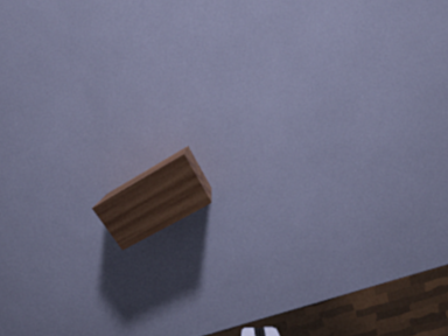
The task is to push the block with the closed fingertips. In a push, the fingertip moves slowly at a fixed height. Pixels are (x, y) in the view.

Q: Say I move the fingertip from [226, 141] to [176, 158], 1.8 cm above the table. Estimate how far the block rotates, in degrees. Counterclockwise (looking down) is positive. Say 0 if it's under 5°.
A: 13
